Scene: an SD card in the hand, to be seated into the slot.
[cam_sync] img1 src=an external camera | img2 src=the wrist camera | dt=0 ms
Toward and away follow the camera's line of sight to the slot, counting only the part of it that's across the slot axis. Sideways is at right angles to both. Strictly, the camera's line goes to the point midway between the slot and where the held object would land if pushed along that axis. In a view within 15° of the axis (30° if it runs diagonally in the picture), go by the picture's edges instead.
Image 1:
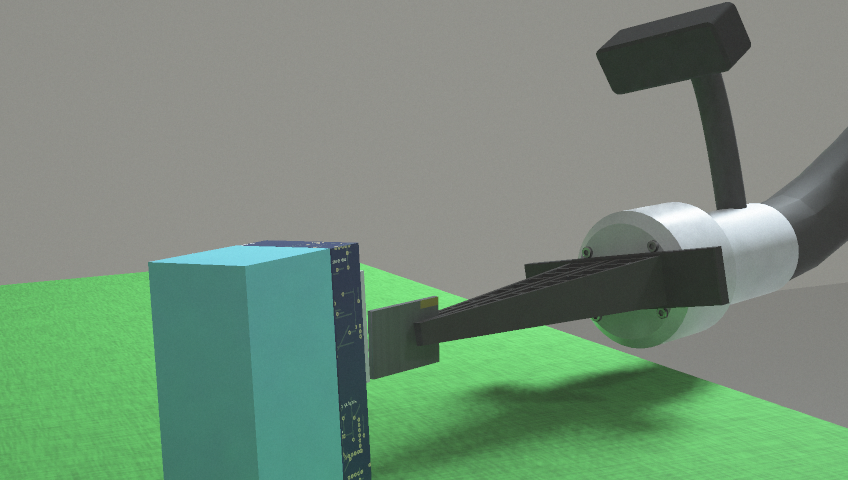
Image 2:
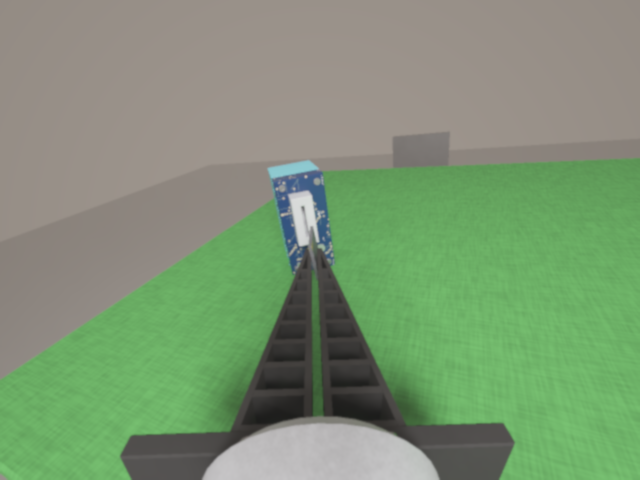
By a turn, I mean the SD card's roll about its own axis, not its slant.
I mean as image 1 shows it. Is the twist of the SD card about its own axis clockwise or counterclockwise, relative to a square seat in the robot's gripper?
clockwise
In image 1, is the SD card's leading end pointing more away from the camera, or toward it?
toward
